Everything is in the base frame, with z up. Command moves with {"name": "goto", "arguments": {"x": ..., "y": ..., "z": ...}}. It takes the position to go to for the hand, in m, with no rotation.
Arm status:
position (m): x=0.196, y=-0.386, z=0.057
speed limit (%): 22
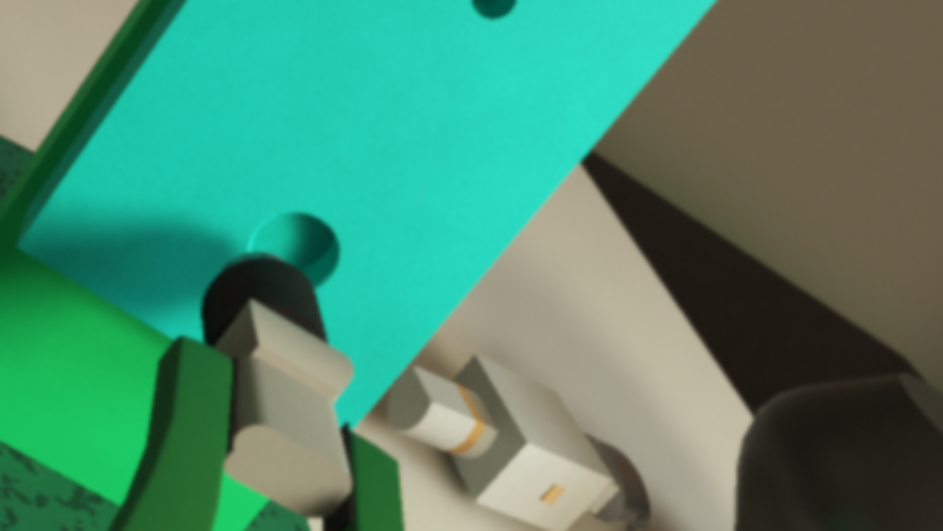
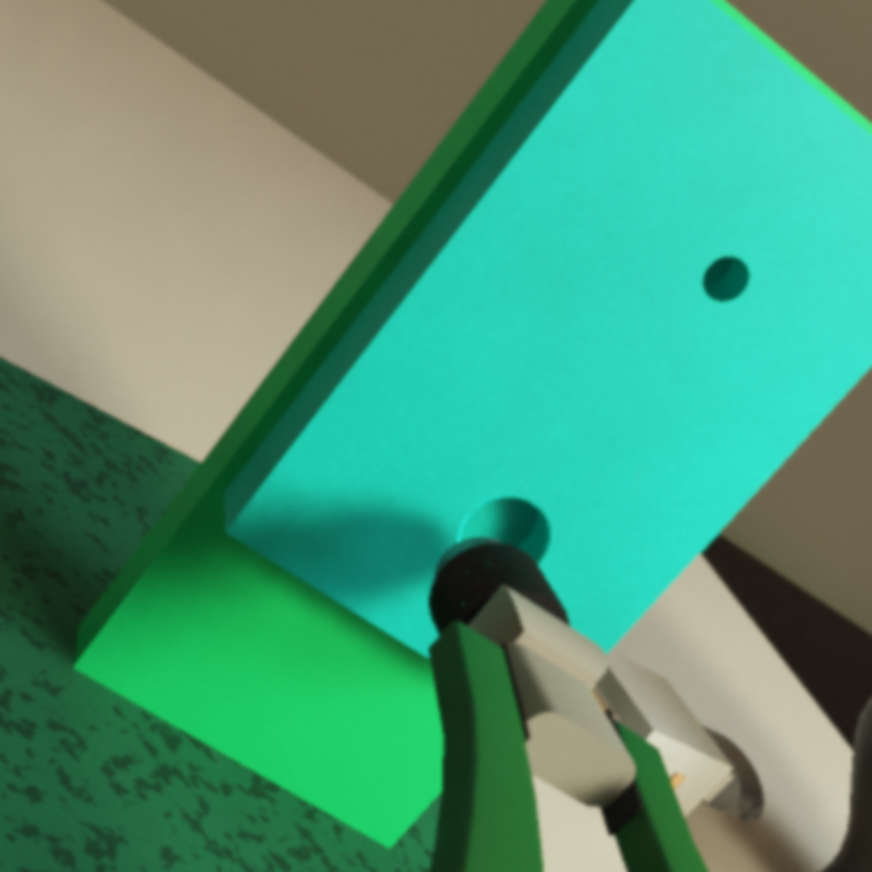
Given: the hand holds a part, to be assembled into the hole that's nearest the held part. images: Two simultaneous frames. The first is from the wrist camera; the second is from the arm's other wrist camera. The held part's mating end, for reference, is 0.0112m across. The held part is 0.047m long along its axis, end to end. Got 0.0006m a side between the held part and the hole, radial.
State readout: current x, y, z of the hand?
x=0.196, y=-0.386, z=0.057
